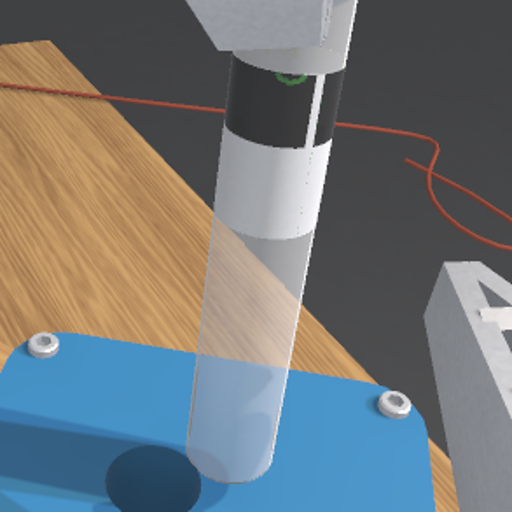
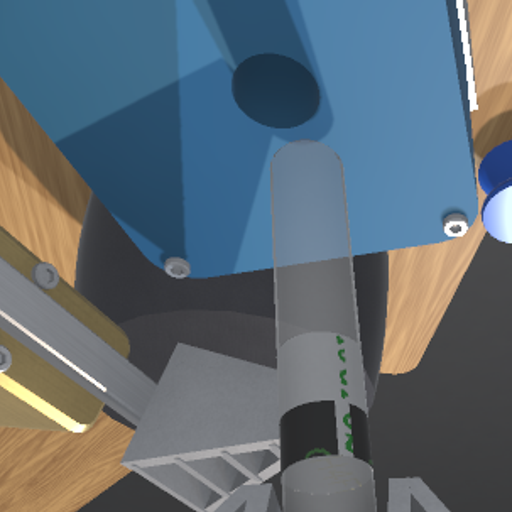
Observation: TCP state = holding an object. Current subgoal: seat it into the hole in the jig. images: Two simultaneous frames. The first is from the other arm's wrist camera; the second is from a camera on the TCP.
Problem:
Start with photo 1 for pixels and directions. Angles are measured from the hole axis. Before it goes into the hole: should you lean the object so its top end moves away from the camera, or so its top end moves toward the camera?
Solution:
toward
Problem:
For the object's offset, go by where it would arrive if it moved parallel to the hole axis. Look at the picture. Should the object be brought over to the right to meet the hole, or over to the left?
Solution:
left
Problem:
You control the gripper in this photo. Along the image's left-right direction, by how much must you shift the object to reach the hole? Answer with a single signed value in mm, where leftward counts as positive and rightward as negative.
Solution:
+10.9 mm
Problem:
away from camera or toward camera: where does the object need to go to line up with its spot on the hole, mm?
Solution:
toward camera, 1.6 mm
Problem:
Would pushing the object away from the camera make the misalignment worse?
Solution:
Yes
